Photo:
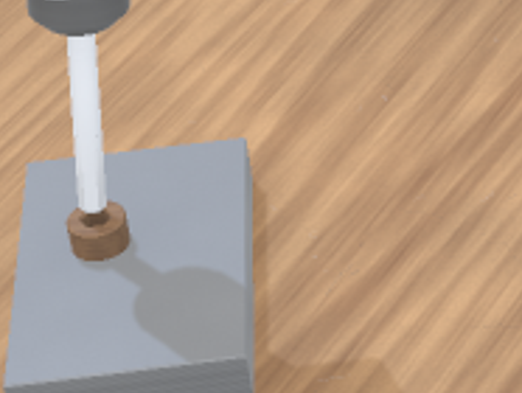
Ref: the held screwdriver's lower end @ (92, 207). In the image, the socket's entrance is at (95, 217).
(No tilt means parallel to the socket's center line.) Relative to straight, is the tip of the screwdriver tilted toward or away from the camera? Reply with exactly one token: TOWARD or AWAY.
TOWARD
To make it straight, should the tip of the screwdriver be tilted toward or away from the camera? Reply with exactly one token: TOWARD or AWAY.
AWAY
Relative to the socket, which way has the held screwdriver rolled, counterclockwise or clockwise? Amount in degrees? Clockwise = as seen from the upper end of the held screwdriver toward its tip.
Can't tell exactly from this view: somewhere between 24.0° clockwise and 16.0° counterclockwise. I'd look again from closer, or from another side.
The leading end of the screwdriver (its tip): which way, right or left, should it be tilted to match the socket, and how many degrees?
Right, 6.3°
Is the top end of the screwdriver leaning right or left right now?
Right
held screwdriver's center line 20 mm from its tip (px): (87, 123)
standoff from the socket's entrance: 2 mm
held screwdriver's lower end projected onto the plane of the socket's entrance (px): (94, 214)
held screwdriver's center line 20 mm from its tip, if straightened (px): (77, 130)
